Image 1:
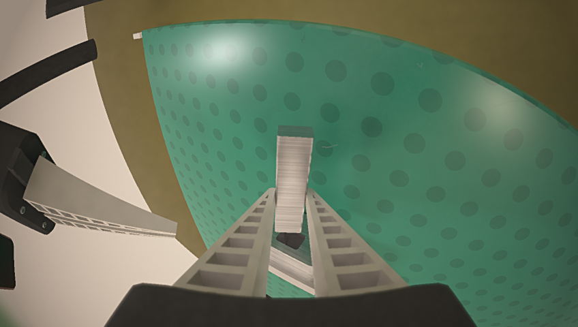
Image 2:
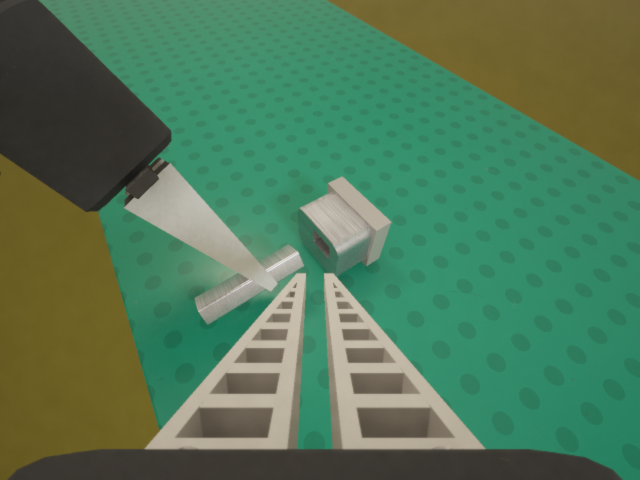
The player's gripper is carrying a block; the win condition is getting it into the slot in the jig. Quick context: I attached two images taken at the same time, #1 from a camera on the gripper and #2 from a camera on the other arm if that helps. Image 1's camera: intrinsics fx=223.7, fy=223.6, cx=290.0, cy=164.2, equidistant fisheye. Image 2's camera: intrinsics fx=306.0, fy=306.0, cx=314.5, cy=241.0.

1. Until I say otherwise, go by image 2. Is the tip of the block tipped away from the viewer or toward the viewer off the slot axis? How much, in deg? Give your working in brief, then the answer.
If it were straight, the block would be seen about 74° from end-on
It's seen about 79° from end-on
Its rear end leans 79 - 74 = 5° away from the viewer, so its tip points toward the viewer
Answer: Toward, 5 degrees
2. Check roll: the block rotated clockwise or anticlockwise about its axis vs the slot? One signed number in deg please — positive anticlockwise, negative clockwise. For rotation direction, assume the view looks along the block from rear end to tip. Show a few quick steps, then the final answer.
Across its tip, its midline runs from (292, 247) to (299, 262)
Matched to the slot, that would run from (295, 250) to (297, 259)
So it's rolled about 31° anticlockwise
Answer: 31
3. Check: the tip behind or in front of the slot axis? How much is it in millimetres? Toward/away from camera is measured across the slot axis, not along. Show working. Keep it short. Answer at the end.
Image 2: tip at (296, 255), slot at (321, 244)
Image 1: tip at (288, 225), slot at (290, 237)
Let g be the gap along the axis, d the offset away from image 2's camera, and s the offset downward in image 2
s ≈ -2.3 mm
In image 2 it looks 20.0 mm out along the axis: 0.93 g + 0.36 d = 20.0
In image 1 it looks -1.9 mm across the axis (right is positive): 0.87 d - 0.5 s = -1.9
Solving: g = 22.9 mm, d = -3.5 mm
Answer: In front, 3.5 mm
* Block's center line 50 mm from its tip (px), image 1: (292, 170)
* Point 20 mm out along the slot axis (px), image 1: (290, 223)
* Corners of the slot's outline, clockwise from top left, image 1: (285, 226), (306, 236), (296, 250), (274, 239)
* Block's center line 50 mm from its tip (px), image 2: (235, 290)
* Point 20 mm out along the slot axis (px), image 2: (299, 256)
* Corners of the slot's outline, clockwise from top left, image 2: (313, 229), (329, 247), (328, 259), (313, 241)
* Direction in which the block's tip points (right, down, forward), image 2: [0.83, -0.49, 0.27]
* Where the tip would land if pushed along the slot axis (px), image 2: (321, 240)
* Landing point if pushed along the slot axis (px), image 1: (288, 241)
